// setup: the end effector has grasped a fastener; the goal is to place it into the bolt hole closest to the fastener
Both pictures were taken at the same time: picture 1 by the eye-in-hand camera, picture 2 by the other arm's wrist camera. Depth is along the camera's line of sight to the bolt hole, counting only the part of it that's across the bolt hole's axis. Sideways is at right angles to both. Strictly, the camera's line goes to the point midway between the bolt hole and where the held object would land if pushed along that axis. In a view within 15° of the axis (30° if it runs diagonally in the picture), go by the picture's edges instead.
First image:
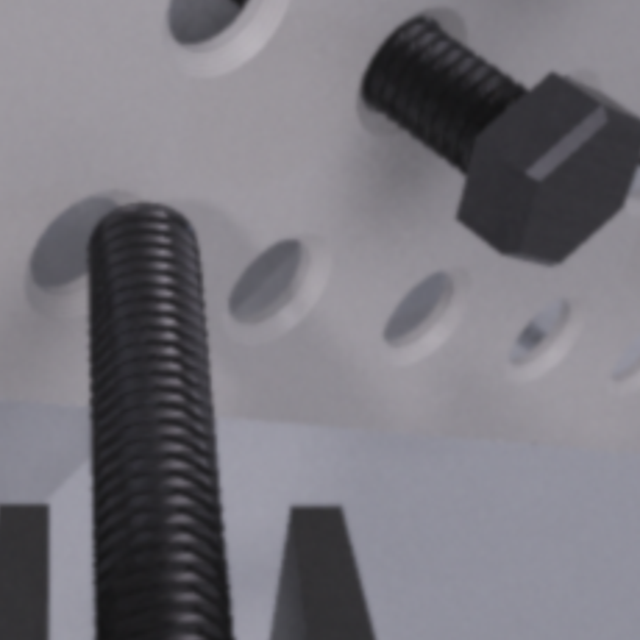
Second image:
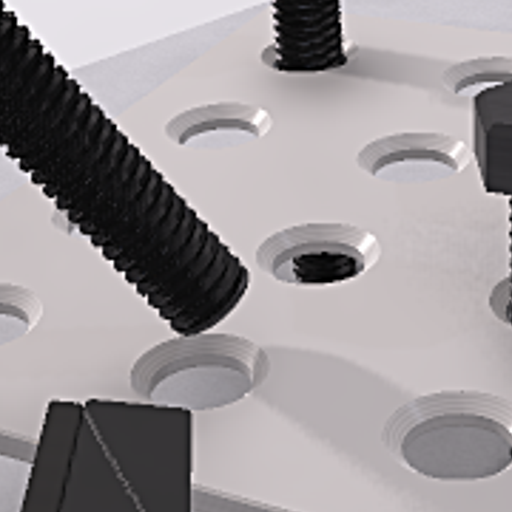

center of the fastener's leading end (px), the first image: (142, 243)
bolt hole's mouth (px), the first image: (89, 256)
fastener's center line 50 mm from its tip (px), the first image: (163, 621)
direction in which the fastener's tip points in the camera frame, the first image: [-0.01, -0.69, 0.73]
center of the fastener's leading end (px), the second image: (213, 302)
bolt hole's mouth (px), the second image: (199, 370)
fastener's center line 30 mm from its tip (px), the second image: (50, 127)
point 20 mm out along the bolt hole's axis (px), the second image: (181, 226)
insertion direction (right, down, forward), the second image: [0.09, 0.86, 0.50]
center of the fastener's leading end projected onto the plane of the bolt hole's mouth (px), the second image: (218, 346)
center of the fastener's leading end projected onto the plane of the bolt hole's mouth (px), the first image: (109, 211)
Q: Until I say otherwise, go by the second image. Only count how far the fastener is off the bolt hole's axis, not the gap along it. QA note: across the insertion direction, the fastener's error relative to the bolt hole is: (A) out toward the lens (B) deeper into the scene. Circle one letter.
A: B
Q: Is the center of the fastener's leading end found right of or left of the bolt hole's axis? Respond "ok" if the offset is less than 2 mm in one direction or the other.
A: right
